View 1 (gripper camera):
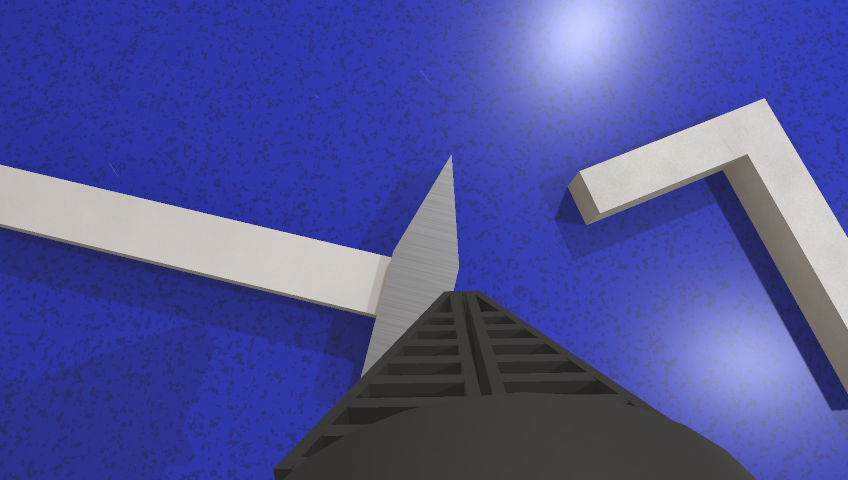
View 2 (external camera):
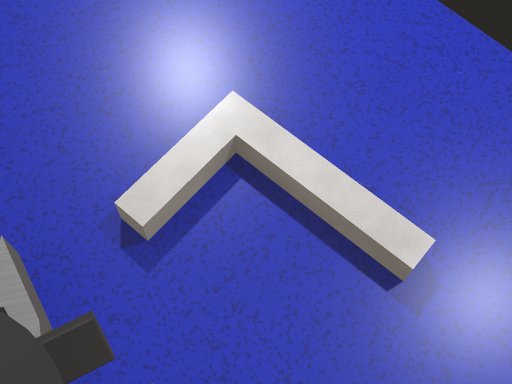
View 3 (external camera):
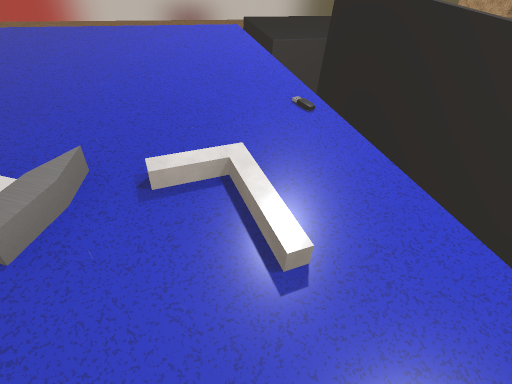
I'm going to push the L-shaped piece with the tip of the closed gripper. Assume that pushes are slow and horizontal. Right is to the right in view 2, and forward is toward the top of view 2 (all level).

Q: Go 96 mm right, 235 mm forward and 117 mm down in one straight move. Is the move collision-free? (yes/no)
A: yes
